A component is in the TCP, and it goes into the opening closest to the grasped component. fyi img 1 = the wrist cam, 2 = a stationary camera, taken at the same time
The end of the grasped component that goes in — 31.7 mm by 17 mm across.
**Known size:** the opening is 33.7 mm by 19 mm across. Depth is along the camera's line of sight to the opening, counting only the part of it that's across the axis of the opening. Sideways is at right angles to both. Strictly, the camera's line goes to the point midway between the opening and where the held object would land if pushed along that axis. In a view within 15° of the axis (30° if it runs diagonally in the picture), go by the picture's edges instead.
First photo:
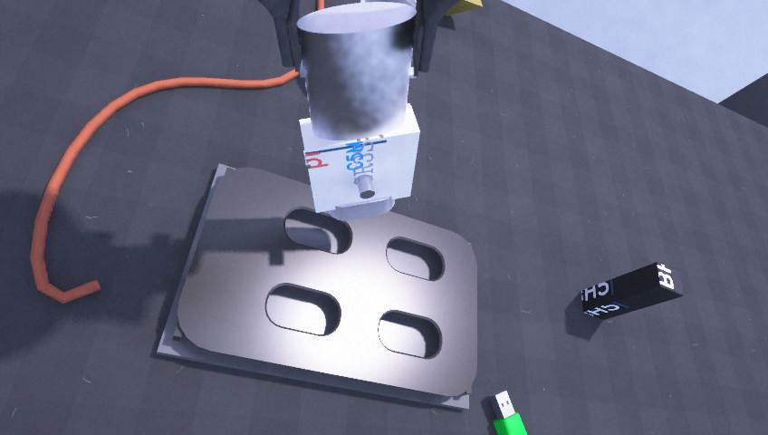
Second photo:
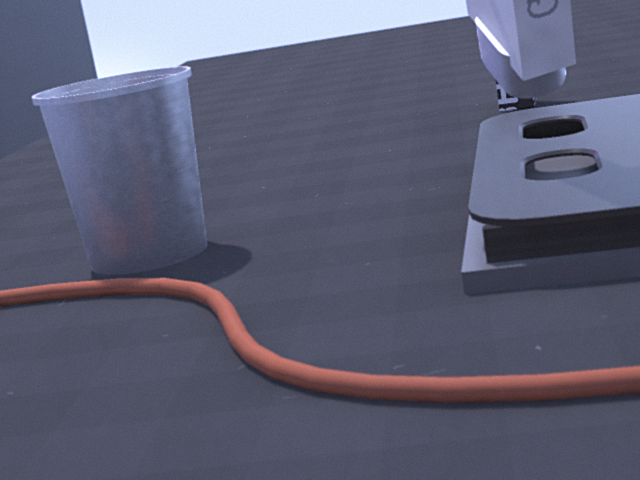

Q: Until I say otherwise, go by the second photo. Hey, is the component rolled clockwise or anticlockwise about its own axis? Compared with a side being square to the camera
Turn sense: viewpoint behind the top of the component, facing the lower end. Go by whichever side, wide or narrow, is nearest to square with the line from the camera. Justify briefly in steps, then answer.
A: Across its lower end, its midline runs from x=495, y=78 to x=550, y=60
Square to the camera, that would run from x=493, y=74 to x=552, y=65
So it's rolled about 18° anticlockwise
Answer: anticlockwise
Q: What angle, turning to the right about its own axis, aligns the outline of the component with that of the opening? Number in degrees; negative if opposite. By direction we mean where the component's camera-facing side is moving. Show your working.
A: Across its lower end, its midline runs from x=495, y=78 to x=550, y=60
Matched to the opening, that would run from x=493, y=74 to x=552, y=65
So it's rolled about 18° to the right
Answer: -18
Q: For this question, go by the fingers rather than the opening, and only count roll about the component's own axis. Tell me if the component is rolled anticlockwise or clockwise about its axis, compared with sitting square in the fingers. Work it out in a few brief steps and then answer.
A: Across its lower end, its midline runs from x=495, y=78 to x=550, y=60
Square in the fingers, that would run from x=493, y=75 to x=552, y=64
So it's rolled about 14° anticlockwise
Answer: anticlockwise
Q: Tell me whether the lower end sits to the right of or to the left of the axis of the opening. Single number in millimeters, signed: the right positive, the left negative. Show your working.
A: Lower end at x=522, y=69, opening at x=560, y=163
Gap along the axis ≈ 24.9 mm
Pushed straight in, it lands at x=533, y=158
Its miss has a component of 25.8 px to the left
Scale that way ≈ 3.73 px/mm
Offset = 25.8 / 3.73 = 6.9 mm
Answer: -6.9
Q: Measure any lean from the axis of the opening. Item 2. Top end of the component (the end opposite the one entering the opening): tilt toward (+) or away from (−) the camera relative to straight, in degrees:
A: 23°
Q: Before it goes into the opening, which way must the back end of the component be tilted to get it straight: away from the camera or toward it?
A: The back end must be tilted 23° away from the camera.
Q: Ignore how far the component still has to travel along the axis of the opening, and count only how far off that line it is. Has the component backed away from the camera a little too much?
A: Yes
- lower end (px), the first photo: x=360, y=203
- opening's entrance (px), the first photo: x=319, y=230
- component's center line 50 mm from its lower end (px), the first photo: x=359, y=133
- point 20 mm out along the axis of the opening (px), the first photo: x=332, y=213
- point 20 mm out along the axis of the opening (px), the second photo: x=551, y=90
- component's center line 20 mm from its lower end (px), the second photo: x=514, y=4
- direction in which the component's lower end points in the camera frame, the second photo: [0.22, 0.76, 0.61]
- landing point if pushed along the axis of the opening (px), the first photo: x=342, y=224
